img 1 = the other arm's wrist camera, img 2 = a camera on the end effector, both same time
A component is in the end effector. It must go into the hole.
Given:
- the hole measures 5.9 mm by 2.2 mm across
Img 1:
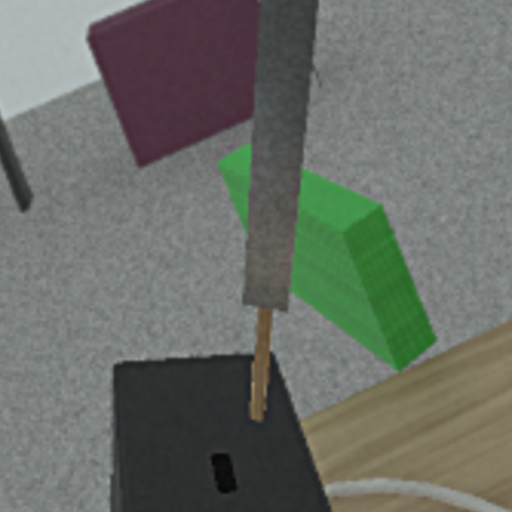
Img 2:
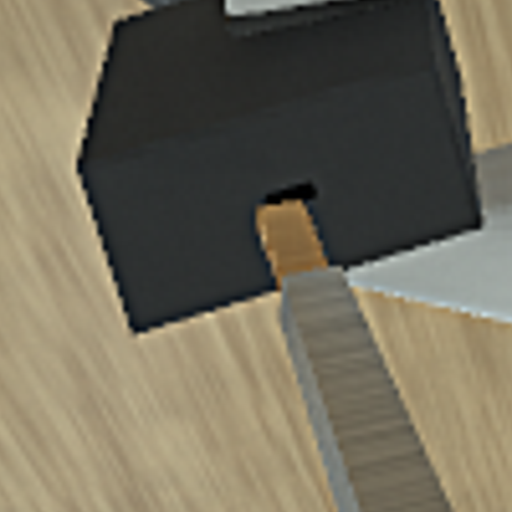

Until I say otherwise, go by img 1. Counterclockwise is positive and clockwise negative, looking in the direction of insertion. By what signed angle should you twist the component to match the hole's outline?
+17°
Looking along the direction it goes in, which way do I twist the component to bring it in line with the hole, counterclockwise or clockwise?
Twist it 17° counterclockwise.
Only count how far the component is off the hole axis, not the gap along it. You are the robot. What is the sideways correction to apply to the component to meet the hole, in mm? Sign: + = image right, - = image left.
-4 mm
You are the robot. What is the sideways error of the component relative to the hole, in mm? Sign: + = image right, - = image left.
+4 mm
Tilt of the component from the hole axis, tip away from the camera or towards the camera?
Away
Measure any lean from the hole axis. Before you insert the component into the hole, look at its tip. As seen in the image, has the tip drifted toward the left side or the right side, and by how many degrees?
The left side, 3 degrees
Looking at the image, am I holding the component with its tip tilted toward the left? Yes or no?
Yes
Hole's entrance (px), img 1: (223, 472)
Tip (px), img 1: (258, 400)
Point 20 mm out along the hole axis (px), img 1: (225, 285)
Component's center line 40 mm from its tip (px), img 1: (285, 70)
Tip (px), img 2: (278, 210)
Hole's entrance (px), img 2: (290, 196)
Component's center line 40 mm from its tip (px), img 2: (382, 483)
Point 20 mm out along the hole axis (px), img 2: (284, 328)
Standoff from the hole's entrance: 7 mm
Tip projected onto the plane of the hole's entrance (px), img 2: (281, 166)
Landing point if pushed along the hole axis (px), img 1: (258, 469)
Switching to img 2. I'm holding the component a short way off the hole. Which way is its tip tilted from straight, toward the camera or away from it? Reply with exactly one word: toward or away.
away
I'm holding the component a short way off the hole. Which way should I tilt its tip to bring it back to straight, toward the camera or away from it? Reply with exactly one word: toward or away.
toward
